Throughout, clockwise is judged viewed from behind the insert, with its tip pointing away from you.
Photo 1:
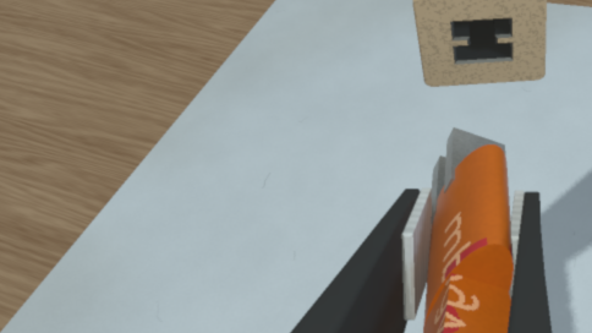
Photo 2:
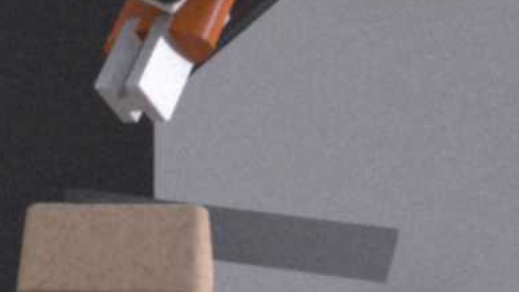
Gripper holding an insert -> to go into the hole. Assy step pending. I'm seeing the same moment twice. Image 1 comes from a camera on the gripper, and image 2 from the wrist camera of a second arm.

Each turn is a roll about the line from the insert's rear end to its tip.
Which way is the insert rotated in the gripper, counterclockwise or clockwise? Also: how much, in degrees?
24° clockwise
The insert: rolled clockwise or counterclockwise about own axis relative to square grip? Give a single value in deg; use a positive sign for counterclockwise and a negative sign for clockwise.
-24
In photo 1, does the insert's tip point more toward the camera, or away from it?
away
